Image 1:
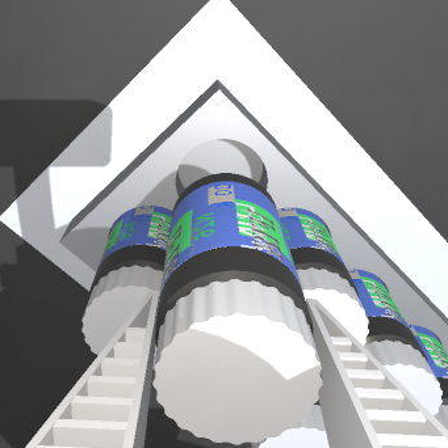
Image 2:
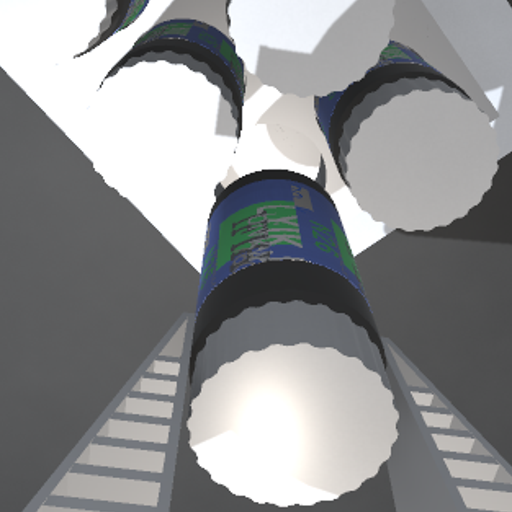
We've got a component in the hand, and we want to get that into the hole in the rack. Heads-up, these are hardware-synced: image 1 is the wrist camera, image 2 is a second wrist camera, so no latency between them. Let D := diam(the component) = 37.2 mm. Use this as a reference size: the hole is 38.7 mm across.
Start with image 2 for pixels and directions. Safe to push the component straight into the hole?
Yes. It's lined up and straight, so push it straight in.
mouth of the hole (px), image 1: (221, 182)
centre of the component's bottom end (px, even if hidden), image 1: (224, 220)
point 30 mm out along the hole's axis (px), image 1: (224, 214)
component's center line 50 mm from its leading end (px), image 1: (231, 307)
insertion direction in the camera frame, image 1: [0.01, -0.37, 0.93]
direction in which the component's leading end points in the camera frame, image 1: [0.02, -0.37, 0.93]
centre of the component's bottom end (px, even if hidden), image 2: (273, 227)
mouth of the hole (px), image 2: (268, 178)
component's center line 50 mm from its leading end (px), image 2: (283, 335)
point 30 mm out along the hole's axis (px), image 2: (272, 217)
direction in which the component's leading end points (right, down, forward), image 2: [0.01, -0.38, 0.93]
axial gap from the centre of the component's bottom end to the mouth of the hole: 3.55 cm
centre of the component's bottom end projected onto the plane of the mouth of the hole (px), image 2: (269, 180)
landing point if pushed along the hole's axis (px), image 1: (221, 181)
